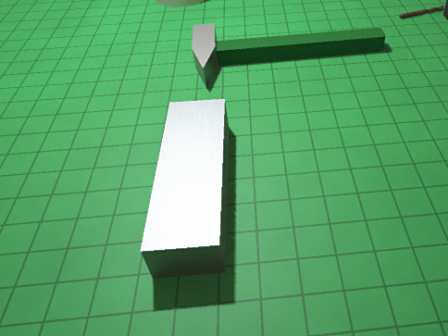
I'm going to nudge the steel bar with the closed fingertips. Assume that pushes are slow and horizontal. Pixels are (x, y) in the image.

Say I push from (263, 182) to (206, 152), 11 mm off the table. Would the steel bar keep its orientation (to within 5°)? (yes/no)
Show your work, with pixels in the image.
In the image, it goes mostly left.
The center of mass is at (193, 176). Projected to the push's height, it's at (194, 180).
The push's line passes above the center of mass.
Pushing left, above the center of mass, turns it counterclockwise.
Answer: no
